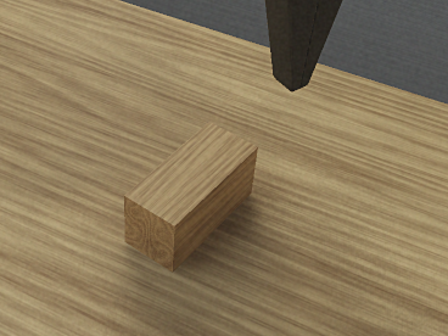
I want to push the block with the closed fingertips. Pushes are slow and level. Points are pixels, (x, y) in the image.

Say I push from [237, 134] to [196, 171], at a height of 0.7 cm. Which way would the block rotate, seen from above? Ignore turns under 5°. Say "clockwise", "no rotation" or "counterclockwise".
counterclockwise
